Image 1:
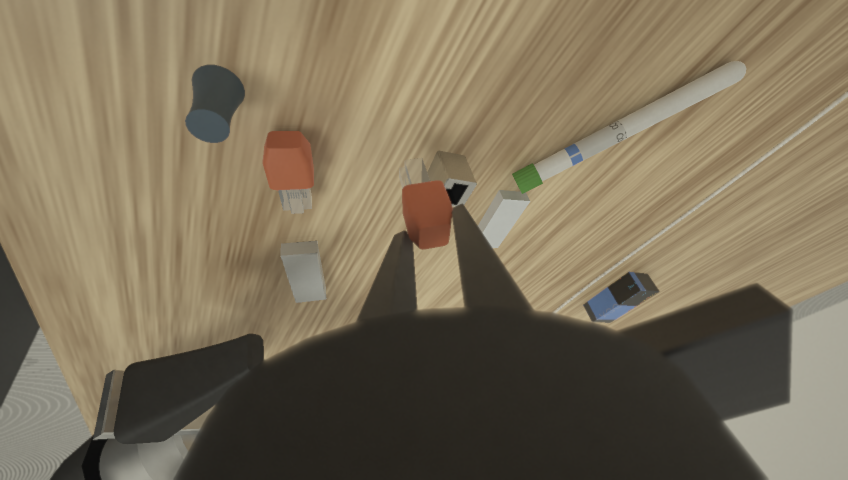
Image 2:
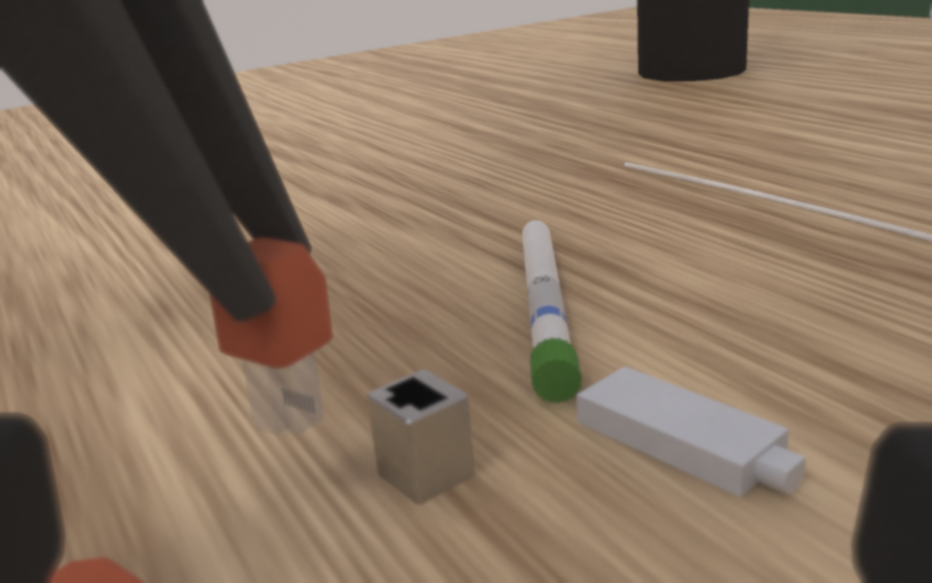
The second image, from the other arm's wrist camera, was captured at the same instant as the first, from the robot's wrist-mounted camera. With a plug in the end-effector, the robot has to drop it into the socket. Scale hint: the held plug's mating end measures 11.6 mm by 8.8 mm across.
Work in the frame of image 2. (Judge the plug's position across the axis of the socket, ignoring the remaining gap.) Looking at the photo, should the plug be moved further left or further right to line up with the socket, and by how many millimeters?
Further right, 24.2 mm

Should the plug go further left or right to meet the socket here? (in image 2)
right

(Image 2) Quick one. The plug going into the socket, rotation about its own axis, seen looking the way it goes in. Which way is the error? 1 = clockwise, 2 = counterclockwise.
2

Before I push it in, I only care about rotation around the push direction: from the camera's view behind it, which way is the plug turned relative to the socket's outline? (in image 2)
Counterclockwise

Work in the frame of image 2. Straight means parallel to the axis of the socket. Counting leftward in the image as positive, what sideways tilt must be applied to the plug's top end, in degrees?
2°

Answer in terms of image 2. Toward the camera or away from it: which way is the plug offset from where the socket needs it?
Toward
